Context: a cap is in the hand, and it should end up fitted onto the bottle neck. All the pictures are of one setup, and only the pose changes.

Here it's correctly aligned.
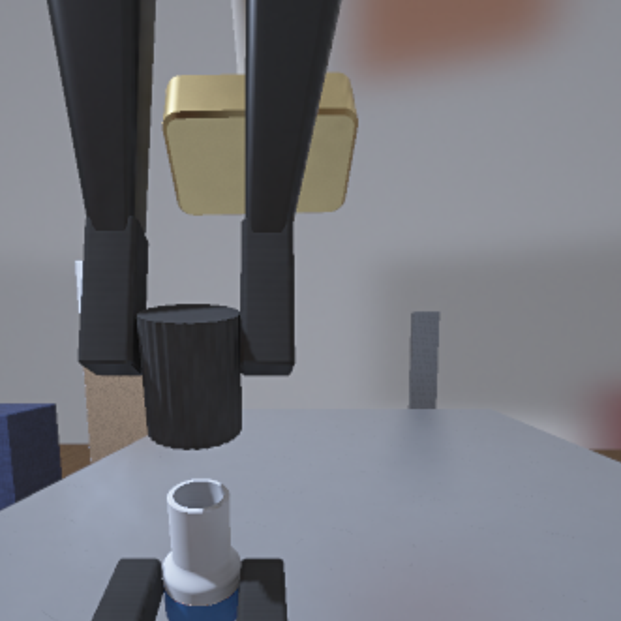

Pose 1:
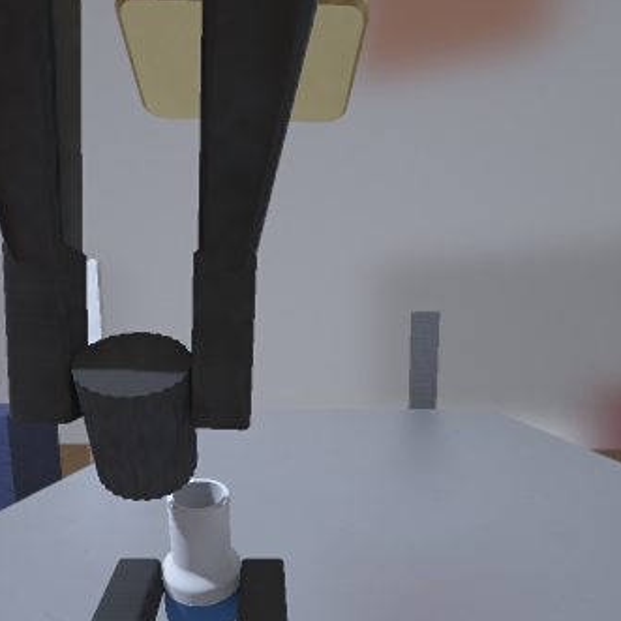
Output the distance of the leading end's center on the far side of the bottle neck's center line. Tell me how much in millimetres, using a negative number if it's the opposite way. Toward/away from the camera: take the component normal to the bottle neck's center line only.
-4.5
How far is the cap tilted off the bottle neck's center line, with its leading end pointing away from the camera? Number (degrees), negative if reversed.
+17
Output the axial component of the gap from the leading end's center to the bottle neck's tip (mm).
10.7 mm

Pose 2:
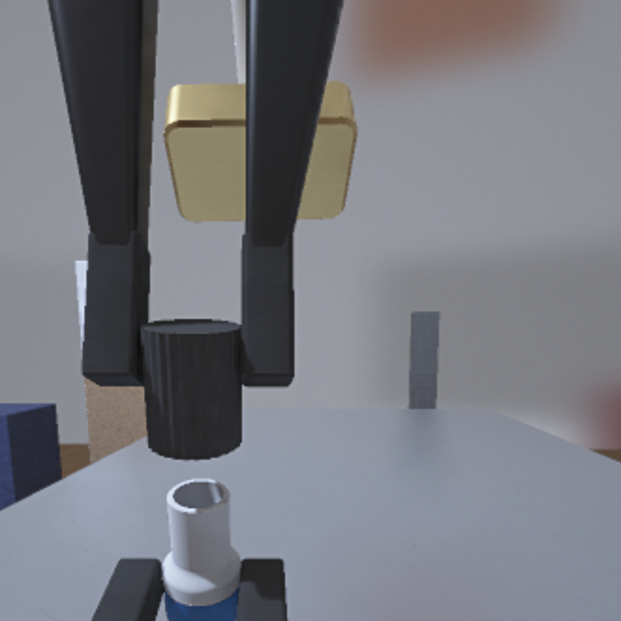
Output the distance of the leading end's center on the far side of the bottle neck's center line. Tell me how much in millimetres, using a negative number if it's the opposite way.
-0.2
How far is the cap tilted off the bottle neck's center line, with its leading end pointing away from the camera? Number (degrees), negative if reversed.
-4
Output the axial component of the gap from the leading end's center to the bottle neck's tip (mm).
12.4 mm

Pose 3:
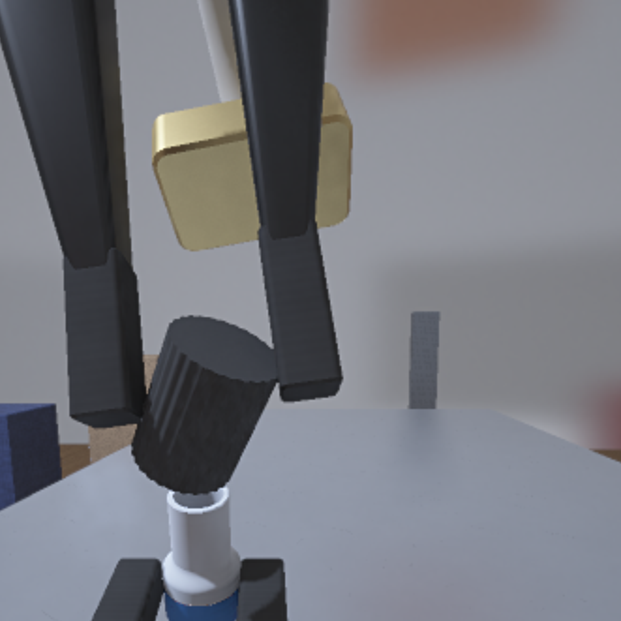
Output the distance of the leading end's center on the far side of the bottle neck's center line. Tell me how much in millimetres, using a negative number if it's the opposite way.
-10.5
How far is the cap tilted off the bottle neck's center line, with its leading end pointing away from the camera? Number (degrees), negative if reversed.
+14
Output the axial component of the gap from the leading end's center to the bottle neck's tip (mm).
14.6 mm

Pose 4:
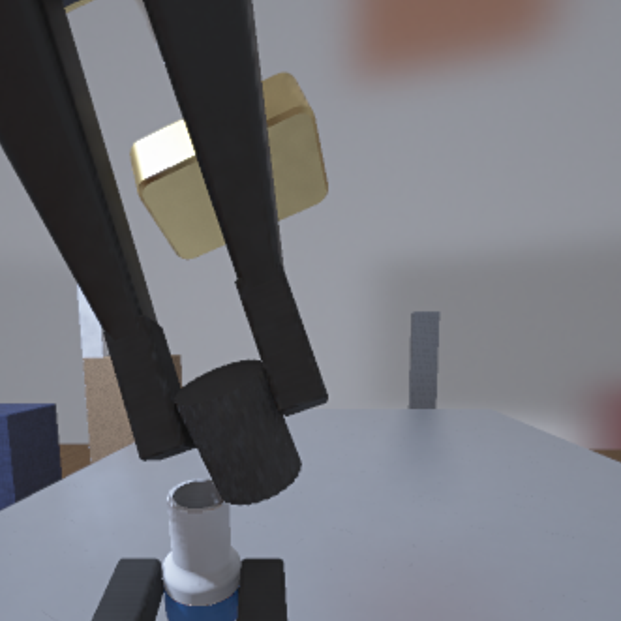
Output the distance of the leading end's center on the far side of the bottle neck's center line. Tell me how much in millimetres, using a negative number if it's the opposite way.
+0.4
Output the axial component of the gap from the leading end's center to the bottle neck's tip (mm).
3.4 mm

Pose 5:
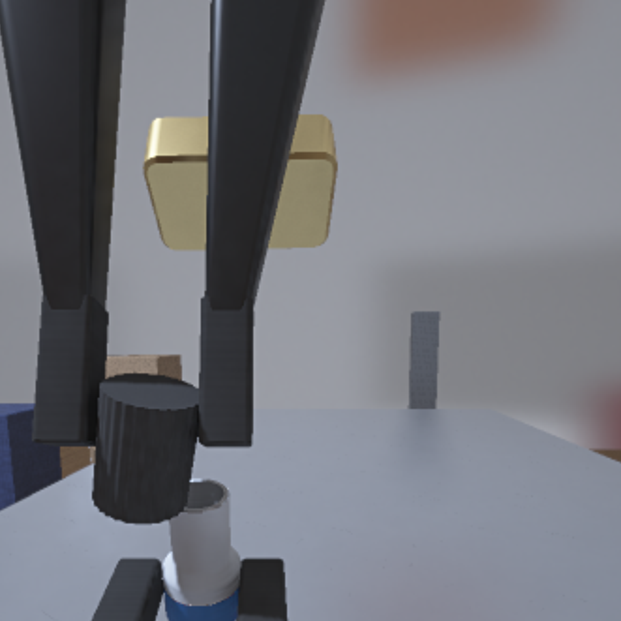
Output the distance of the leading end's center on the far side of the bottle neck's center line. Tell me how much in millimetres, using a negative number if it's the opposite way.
-2.0
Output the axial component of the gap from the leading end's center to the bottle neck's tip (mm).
2.1 mm

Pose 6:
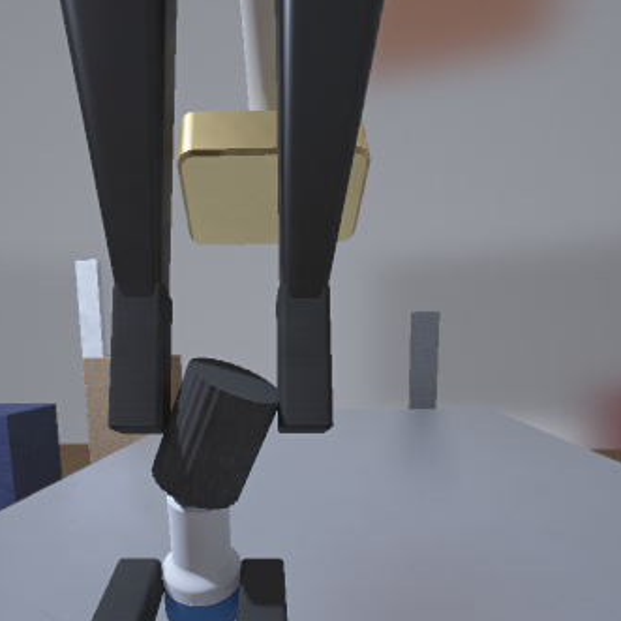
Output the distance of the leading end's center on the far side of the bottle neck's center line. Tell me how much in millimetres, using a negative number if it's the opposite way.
-2.7
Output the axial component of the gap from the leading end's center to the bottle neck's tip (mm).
4.9 mm

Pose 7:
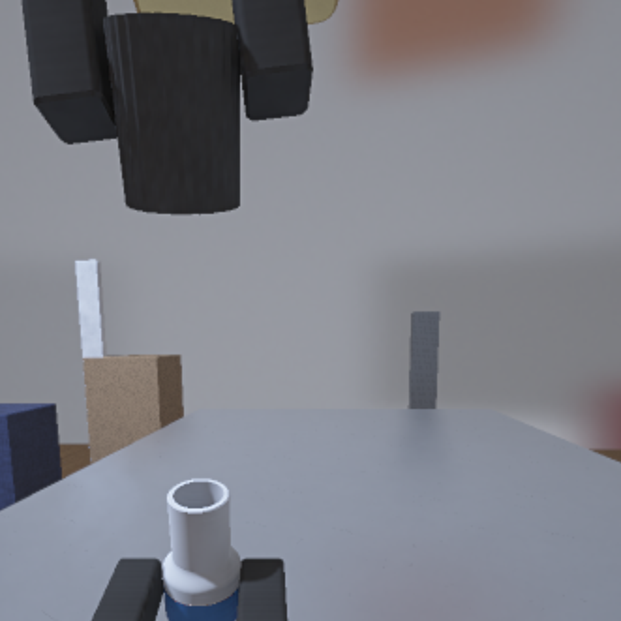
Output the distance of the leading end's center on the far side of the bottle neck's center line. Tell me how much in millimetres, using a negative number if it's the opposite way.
-0.1
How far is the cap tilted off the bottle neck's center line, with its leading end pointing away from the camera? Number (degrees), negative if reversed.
+10
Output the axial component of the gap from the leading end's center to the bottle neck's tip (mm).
55.3 mm
